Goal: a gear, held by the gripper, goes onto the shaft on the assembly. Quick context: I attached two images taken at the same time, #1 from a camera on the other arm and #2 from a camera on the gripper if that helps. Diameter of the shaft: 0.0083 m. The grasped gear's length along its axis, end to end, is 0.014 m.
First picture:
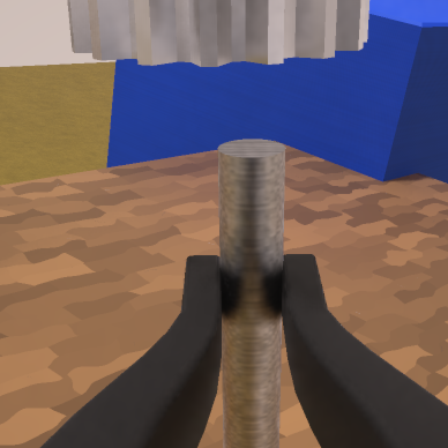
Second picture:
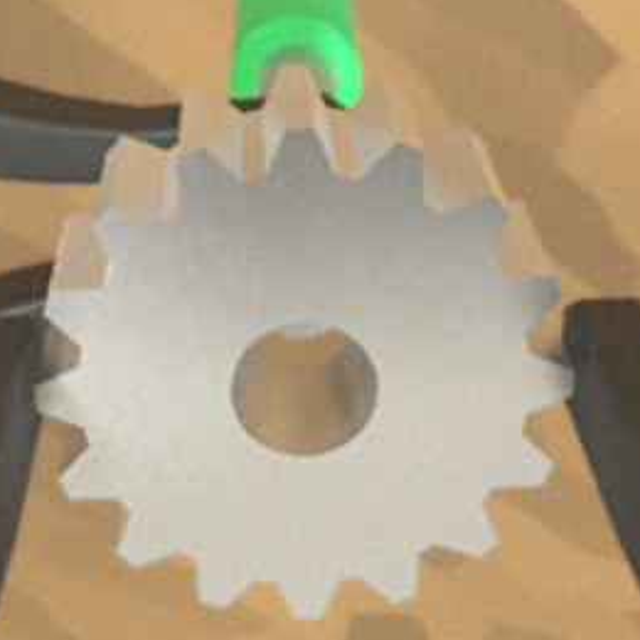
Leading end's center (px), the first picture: [219, 42]
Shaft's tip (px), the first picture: [251, 148]
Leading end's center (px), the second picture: [297, 305]
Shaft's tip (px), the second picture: [298, 288]
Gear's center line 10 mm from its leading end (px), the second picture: [302, 365]
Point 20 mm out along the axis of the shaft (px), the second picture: [301, 402]
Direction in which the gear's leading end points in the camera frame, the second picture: [-0.01, -0.48, 0.88]
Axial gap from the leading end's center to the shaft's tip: 12 mm
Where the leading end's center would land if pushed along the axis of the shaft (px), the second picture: [296, 242]
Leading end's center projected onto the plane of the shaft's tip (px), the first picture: [220, 148]

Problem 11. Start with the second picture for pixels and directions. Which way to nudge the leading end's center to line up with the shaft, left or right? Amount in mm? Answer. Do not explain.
0 mm

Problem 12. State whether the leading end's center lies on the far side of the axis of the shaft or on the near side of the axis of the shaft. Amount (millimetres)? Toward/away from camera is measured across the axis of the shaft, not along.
4 mm to the near side

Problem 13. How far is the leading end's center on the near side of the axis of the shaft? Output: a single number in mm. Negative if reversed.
4

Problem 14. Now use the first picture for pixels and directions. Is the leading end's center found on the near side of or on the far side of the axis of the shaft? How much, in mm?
0 mm
